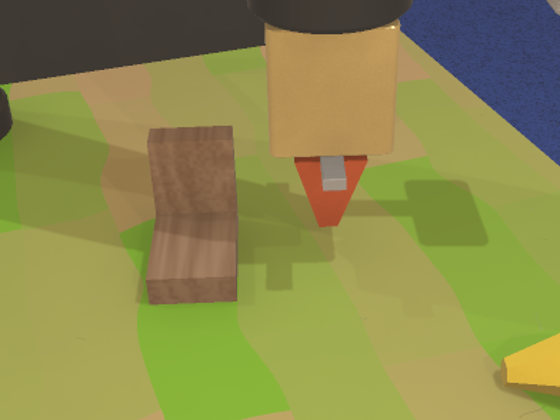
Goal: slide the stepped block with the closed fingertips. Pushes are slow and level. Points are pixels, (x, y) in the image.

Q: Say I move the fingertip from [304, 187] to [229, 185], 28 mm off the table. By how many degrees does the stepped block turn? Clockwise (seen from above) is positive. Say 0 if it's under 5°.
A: -15
